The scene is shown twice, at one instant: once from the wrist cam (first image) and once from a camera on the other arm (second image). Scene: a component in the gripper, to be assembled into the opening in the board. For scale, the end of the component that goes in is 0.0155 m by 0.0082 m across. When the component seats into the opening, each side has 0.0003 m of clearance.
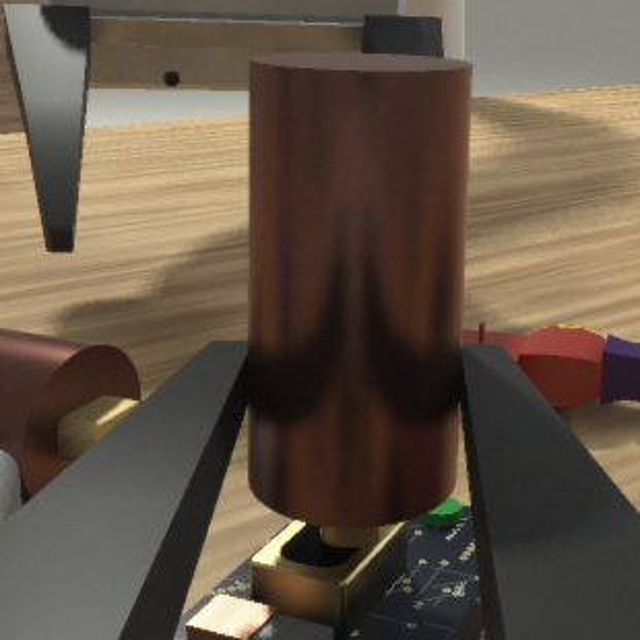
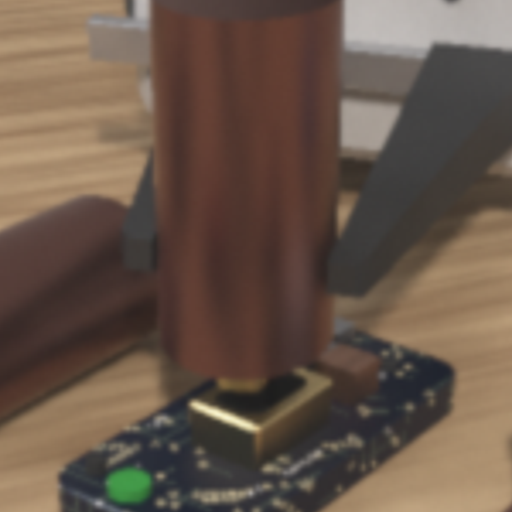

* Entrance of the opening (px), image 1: (331, 536)
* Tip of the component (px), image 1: (351, 522)
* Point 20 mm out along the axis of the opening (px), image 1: (332, 404)
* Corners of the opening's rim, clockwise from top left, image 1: (277, 555), (329, 507), (383, 519), (334, 568)
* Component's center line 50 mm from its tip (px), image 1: (359, 174)
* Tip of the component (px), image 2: (247, 370)
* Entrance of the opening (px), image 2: (262, 390)
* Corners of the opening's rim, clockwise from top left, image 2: (212, 400), (269, 365), (309, 380), (254, 416)
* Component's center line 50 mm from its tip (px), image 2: (247, 85)
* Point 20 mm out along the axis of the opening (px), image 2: (264, 284)
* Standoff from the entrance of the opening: 2.9 mm
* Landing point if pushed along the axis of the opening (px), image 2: (247, 384)
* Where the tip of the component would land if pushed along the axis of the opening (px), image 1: (351, 541)

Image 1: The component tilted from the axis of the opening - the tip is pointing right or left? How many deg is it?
Left, 1 deg

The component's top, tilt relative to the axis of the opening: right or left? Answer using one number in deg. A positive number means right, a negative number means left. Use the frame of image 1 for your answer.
1

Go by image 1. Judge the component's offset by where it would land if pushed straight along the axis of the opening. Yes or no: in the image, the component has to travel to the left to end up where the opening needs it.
Yes

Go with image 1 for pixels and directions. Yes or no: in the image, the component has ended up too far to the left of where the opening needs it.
No

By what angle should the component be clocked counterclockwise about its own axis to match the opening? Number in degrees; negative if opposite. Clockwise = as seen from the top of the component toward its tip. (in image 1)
-23

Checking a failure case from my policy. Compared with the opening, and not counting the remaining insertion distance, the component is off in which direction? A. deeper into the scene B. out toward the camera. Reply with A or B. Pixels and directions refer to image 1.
B

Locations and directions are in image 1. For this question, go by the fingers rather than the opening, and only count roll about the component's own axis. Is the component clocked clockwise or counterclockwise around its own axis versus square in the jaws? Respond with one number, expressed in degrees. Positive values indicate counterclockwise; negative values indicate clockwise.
0

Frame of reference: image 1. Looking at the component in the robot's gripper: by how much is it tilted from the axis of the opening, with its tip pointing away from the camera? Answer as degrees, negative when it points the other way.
-1

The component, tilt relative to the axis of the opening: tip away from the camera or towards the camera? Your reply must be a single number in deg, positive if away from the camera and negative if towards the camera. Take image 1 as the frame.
-1

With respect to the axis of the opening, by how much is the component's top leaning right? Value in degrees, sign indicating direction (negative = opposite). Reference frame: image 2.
-1

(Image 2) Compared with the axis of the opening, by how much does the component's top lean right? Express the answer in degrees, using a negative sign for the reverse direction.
-1
